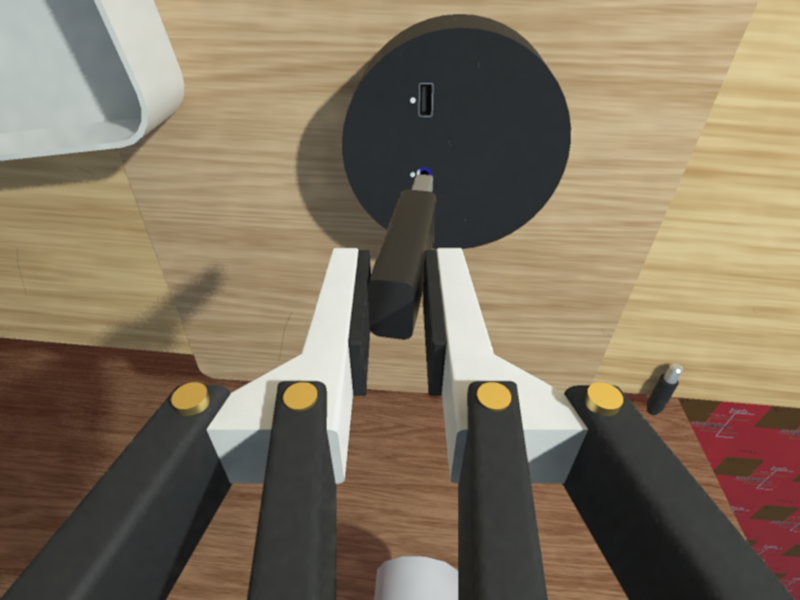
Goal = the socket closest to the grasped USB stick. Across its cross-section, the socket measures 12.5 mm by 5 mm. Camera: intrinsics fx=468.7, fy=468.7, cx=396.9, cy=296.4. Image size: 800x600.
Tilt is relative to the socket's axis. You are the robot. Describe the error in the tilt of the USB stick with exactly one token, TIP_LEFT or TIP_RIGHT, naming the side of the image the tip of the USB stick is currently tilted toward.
TIP_RIGHT
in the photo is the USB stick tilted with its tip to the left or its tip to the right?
right
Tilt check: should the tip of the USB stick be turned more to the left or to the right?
left
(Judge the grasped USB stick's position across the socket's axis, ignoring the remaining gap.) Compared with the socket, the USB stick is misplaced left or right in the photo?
Right
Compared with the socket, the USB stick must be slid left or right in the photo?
Left
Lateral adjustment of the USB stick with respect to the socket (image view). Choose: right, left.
Left
